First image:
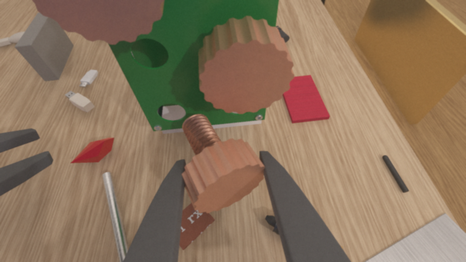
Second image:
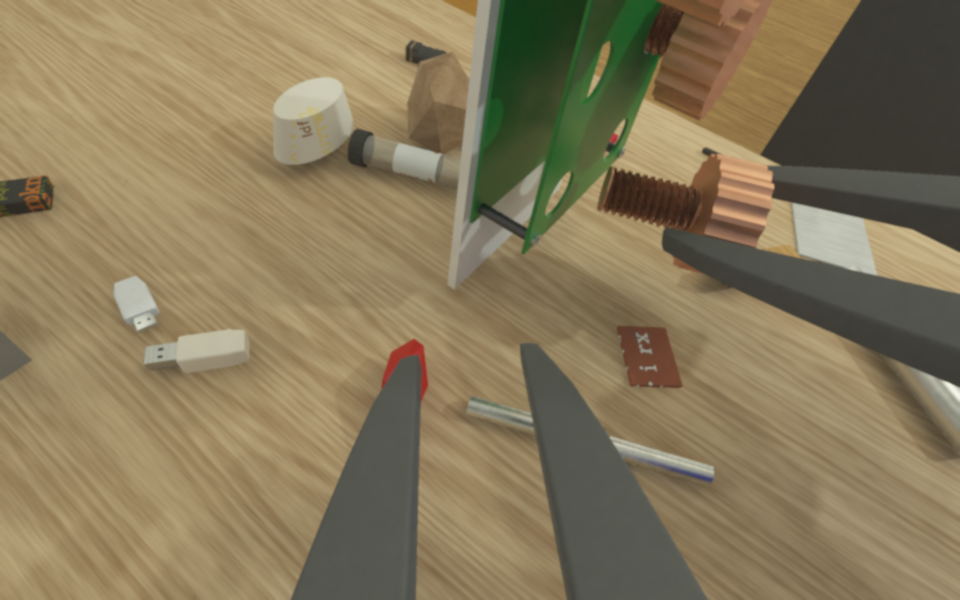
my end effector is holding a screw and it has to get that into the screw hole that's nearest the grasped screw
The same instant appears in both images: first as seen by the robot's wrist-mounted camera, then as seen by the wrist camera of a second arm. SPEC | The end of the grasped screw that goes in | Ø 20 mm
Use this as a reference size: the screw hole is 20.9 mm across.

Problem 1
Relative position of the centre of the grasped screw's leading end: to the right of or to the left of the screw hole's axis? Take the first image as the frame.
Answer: Right
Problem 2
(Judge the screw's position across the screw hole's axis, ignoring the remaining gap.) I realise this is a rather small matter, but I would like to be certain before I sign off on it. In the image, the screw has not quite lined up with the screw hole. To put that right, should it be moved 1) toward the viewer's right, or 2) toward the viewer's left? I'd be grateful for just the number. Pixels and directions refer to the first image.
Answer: 2
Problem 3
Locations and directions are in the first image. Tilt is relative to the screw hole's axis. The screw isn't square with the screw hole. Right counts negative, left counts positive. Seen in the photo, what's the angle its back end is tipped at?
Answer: -21°
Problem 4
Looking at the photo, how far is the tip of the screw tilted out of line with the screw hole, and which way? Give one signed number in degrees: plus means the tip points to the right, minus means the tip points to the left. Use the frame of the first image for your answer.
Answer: -21°
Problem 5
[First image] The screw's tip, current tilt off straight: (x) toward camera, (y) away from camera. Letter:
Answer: y
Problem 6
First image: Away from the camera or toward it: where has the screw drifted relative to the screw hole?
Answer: Toward it
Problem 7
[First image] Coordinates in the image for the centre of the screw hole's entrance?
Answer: (171, 113)
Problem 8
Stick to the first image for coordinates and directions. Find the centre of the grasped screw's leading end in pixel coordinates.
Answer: (194, 123)
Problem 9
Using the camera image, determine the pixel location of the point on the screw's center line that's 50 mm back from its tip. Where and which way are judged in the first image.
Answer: (225, 179)
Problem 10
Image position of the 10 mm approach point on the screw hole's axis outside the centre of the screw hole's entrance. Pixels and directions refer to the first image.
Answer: (170, 123)
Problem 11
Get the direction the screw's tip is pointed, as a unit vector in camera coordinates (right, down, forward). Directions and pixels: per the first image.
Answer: [-0.46, -0.70, 0.55]
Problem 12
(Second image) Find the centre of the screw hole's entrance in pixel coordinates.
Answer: (559, 194)
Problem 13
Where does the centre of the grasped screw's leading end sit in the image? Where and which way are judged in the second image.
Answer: (603, 188)
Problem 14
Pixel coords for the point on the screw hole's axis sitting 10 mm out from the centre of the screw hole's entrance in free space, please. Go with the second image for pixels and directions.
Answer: (580, 206)
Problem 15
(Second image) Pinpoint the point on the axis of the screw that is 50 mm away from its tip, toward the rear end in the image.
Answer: (721, 218)
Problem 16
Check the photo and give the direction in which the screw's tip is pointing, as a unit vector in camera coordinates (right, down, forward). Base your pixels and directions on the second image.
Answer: [-0.96, -0.26, 0.06]
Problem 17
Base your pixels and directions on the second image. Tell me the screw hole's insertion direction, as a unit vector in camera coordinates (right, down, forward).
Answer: [-0.81, -0.52, 0.28]
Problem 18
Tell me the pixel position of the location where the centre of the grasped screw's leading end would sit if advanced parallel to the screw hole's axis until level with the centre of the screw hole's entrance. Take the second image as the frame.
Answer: (579, 175)
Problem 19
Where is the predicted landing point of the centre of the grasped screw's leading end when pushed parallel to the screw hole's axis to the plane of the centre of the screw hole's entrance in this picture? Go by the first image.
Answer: (194, 111)
